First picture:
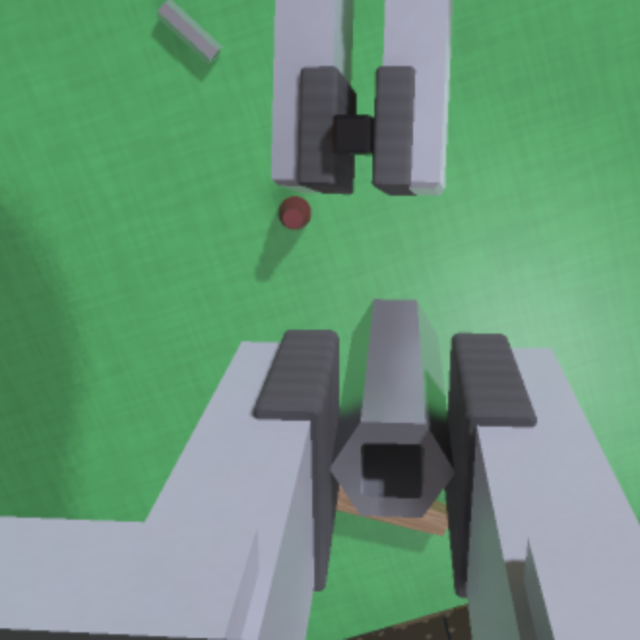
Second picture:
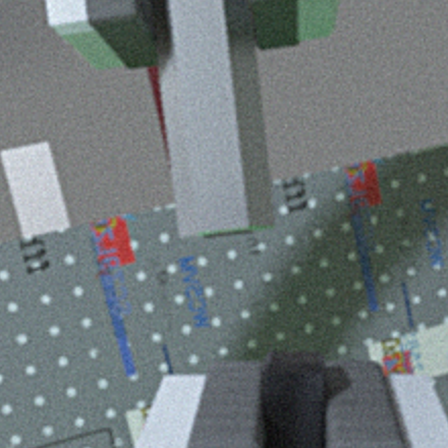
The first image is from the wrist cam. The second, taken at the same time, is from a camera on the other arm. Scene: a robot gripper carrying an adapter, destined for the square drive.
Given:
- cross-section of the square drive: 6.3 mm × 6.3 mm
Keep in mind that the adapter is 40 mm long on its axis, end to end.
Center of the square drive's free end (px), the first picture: (350, 134)
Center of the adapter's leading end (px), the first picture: (394, 333)
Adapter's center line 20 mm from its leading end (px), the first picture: (393, 389)
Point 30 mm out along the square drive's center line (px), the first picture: (310, 124)
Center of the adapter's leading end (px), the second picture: (227, 234)
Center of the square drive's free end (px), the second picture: (294, 357)
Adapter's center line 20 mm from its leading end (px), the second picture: (210, 87)
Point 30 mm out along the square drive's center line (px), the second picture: (292, 41)
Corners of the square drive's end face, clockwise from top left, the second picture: (269, 350), (319, 350), (321, 363), (267, 364)
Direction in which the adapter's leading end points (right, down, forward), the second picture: [0.12, 0.99, 0.09]
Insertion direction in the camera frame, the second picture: [0.02, 0.97, 0.24]
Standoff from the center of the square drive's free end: 9.5 mm
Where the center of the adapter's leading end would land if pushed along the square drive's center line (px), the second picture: (229, 301)
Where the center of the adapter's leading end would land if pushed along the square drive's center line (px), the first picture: (400, 321)
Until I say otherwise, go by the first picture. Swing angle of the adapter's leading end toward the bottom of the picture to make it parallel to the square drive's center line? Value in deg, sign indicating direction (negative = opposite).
8
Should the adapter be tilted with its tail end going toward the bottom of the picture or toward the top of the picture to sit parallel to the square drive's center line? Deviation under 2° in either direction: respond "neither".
Up
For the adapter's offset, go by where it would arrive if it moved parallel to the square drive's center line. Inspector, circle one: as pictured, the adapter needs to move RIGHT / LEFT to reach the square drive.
Left
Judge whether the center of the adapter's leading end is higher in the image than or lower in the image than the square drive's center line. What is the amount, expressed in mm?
31.3 mm lower
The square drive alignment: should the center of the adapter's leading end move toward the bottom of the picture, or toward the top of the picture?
Up
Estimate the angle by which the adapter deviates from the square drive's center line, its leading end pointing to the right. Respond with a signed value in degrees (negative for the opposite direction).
-6
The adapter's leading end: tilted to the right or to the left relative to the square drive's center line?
Left
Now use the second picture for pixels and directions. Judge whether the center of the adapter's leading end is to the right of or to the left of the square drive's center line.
Left
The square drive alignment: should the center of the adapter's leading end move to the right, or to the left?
Right
